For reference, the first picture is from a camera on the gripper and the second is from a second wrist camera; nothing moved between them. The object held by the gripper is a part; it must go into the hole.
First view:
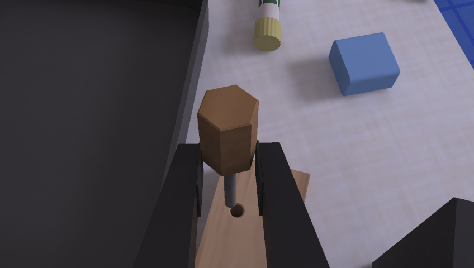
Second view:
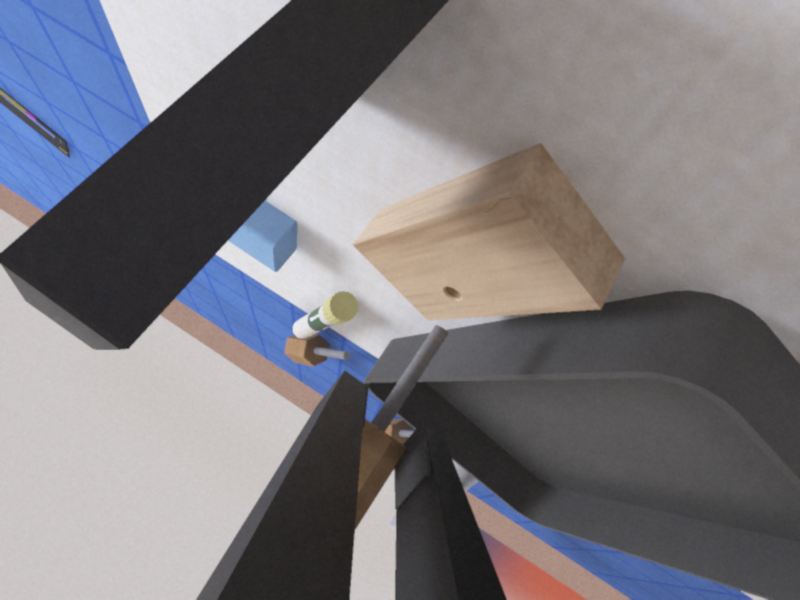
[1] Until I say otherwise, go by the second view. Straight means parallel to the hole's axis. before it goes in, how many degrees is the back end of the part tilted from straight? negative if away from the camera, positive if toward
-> -12°

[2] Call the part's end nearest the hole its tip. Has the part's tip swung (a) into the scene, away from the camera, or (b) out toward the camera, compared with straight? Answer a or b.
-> b

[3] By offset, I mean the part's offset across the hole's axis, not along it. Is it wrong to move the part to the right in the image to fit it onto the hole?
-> Yes

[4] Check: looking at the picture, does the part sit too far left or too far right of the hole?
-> Too far right
